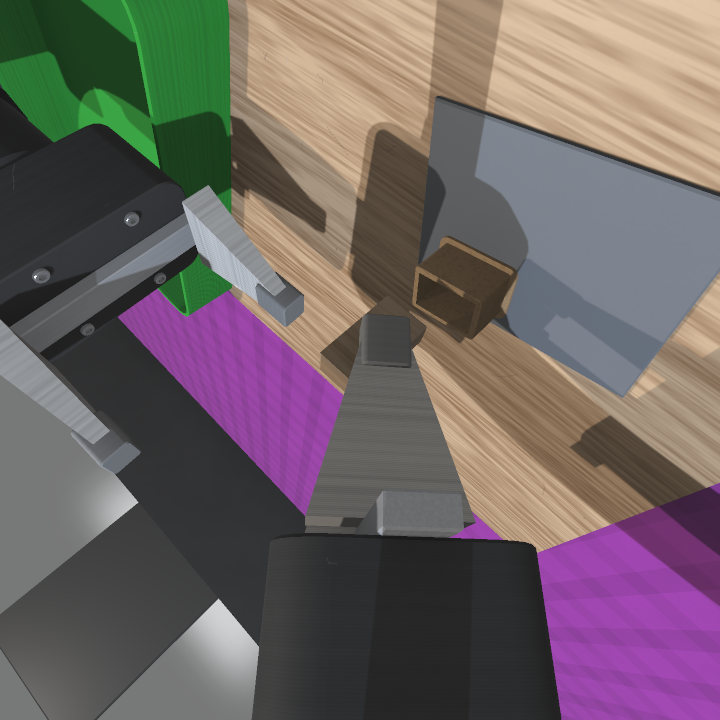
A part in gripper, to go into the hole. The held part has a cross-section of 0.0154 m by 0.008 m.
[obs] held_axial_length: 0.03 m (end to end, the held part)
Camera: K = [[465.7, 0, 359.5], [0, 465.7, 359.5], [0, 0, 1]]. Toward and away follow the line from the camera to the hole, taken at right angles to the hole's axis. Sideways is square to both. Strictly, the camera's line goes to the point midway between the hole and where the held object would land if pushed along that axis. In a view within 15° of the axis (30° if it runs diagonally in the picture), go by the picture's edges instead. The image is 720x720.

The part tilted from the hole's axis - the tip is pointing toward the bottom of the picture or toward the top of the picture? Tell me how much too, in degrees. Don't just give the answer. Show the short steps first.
Tip at (406, 317)
20 mm back along its center line: (361, 357)
If it were straight, that would be at (361, 355)
The difference has a component of 1.3 px toward the bottom of the picture
At about 3.52 px/mm, that's 1.3 / 3.52 = 0.4 mm
Its back end leans asin(0.4 / 20) = 1° that way, so its tip points toward the top of the picture
So: Up, 1°
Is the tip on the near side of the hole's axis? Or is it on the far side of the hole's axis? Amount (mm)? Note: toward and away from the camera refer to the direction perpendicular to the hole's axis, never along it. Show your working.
Tip at (406, 317), hole at (443, 304)
Gap along the axis ≈ 15.7 mm
Pushed straight in, it lands at (437, 290)
Its miss has a component of 4.2 px to the near side
Scale that way ≈ 2.01 px/mm
Offset = 4.2 / 2.01 = 2.1 mm
So: Near side, 2.1 mm
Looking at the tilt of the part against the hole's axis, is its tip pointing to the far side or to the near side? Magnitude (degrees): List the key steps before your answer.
If it were straight, the part would be seen about 56° from end-on
It's seen about 58° from end-on
Its back end leans 58 - 56 = 2° to the far side, so its tip points to the near side
So: Near side, 2°
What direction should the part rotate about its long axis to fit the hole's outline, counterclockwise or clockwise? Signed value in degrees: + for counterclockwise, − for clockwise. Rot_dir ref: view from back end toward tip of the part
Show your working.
Across its tip, its midline runs from (389, 303) to (423, 331)
Matched to the hole, that would run from (388, 306) to (424, 328)
So it's rolled about 12° clockwise
So: +12
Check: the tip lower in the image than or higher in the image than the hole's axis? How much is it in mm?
Higher, 4.6 mm
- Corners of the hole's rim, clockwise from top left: (419, 272), (475, 304), (467, 335), (415, 303)
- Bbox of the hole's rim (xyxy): [415, 272, 475, 335]
